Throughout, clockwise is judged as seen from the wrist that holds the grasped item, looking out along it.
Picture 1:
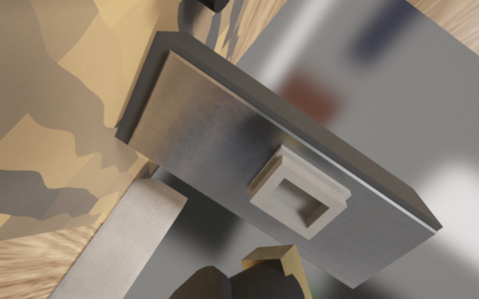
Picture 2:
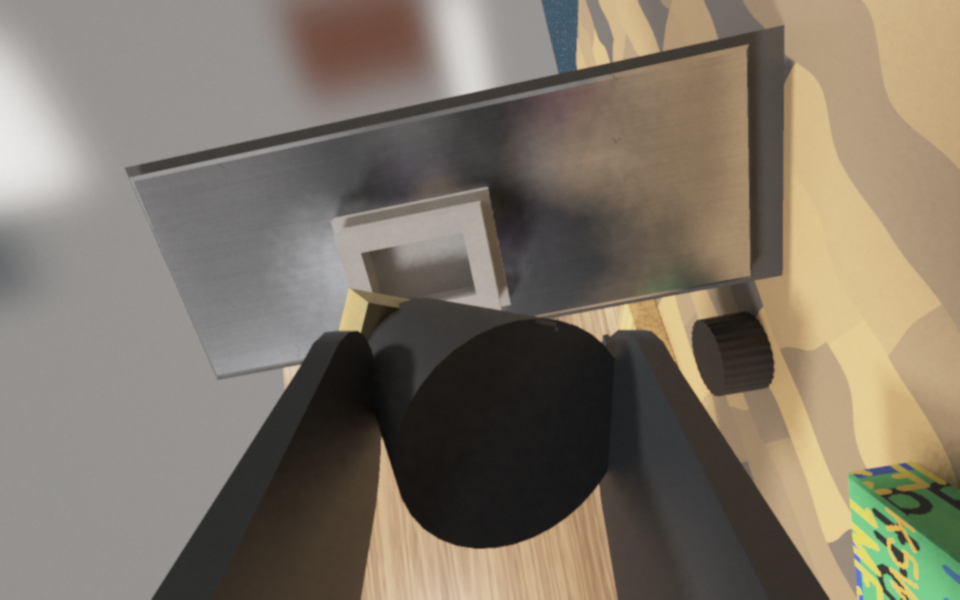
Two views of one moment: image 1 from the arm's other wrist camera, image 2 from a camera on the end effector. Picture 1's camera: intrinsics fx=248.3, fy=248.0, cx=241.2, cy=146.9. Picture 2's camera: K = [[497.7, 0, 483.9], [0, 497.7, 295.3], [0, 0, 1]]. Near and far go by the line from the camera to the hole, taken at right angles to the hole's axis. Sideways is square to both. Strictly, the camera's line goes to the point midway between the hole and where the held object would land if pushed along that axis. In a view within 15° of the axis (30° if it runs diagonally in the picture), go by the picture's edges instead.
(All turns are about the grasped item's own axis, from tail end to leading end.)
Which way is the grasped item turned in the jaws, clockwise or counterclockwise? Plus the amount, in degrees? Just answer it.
17.5° clockwise
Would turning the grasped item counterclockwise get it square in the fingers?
yes
